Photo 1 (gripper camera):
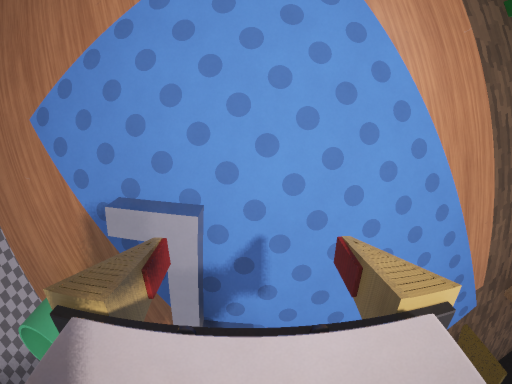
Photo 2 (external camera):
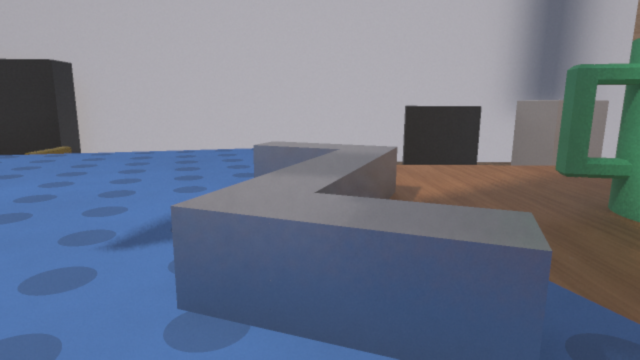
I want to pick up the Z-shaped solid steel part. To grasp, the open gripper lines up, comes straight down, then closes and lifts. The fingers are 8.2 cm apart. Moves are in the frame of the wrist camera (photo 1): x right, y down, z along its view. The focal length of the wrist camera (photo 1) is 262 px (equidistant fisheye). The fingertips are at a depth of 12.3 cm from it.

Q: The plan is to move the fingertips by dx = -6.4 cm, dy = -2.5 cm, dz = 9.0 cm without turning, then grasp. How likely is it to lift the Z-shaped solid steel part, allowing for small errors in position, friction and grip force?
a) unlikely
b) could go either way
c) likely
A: a
